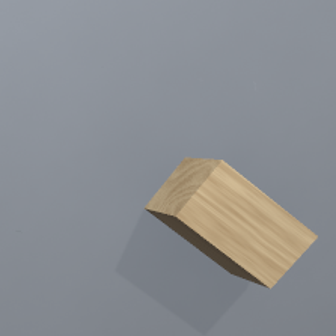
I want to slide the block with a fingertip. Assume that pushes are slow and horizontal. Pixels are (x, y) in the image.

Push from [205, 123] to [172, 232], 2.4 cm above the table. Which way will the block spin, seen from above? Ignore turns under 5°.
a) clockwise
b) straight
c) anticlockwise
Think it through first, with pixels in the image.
In the image, it goes mostly down.
The center of mass is at [227, 221]. Projected to the push's height, it's at [240, 225].
The push's line passes left of the center of mass.
Pushing down, left of the center of mass, turns it counterclockwise.
Answer: c
